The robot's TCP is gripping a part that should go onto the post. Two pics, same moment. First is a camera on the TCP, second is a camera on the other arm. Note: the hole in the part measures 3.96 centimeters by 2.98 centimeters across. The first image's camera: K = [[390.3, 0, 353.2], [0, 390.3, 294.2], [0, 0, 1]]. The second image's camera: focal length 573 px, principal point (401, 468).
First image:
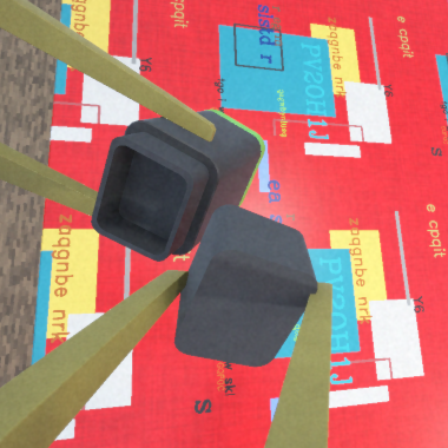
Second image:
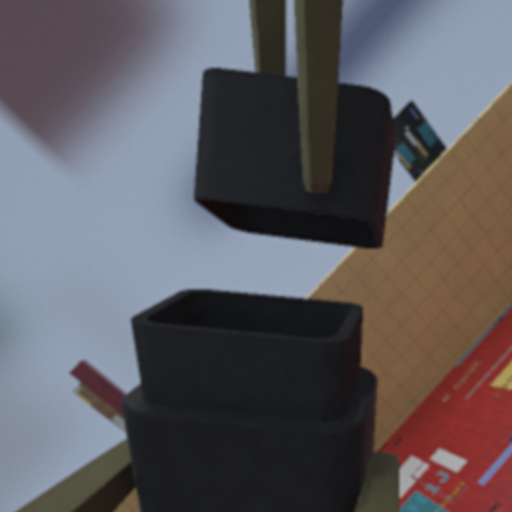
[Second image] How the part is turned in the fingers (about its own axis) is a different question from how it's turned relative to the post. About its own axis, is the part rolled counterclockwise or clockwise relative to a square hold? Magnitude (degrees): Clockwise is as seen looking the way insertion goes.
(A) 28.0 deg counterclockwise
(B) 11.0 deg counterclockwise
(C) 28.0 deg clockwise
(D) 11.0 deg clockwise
C

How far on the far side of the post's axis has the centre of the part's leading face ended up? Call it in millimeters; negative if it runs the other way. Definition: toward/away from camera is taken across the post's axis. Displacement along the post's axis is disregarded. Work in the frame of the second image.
40.8

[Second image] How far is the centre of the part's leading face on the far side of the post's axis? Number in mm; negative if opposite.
40.8

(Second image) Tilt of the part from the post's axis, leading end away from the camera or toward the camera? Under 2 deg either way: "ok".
Toward

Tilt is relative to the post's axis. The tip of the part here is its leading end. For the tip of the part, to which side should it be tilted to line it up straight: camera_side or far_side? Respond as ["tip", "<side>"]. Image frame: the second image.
["tip", "far_side"]

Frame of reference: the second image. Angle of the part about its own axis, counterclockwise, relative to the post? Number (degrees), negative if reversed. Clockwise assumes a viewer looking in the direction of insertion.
-0.8

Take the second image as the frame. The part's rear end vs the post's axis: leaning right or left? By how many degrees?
Right, 7.3 deg

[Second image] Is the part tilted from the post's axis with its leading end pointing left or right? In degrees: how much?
Left, 7.3 deg

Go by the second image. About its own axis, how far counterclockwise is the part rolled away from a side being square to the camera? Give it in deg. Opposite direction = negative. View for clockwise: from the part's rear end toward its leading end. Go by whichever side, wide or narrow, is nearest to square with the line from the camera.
-14.3
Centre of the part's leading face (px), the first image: (242, 266)
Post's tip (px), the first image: (140, 203)
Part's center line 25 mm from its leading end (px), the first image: (246, 313)
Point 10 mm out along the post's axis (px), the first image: (125, 211)
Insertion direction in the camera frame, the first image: [0.03, -0.47, 0.88]
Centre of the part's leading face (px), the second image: (295, 226)
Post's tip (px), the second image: (256, 312)
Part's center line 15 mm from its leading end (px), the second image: (301, 161)
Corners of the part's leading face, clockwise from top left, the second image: (184, 194), (373, 219), (384, 251), (233, 231)
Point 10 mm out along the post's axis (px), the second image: (254, 257)
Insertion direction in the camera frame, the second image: [-0.08, 0.87, 0.49]
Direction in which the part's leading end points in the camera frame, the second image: [-0.13, 0.98, 0.16]
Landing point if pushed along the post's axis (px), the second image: (296, 270)
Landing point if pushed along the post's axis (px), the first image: (250, 254)

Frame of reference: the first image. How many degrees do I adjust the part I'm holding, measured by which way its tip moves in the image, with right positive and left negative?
16.3°

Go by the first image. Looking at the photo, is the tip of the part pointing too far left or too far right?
It's pointing too far left.
